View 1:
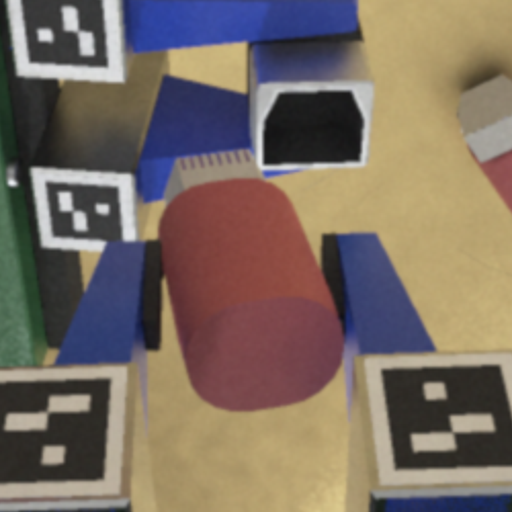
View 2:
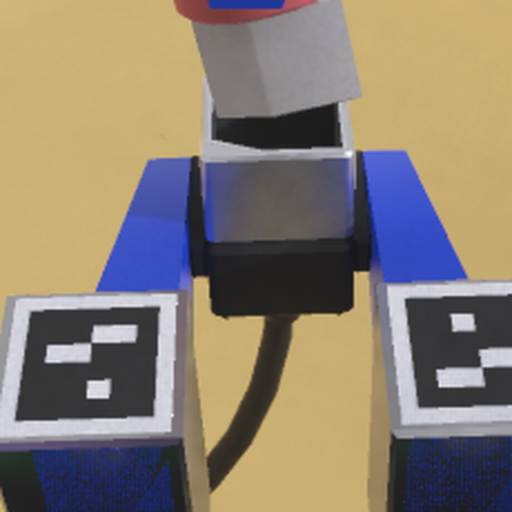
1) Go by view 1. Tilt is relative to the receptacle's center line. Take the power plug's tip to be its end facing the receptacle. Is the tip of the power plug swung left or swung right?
It's swung left.

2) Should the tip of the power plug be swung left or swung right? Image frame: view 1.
It should be swung right.

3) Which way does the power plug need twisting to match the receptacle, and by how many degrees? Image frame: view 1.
Clockwise, 2°

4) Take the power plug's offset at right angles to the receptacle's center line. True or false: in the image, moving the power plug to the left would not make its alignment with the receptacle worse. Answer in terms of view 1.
False

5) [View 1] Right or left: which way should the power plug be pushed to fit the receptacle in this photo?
It should be pushed to the right.

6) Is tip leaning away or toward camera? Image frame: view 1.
away
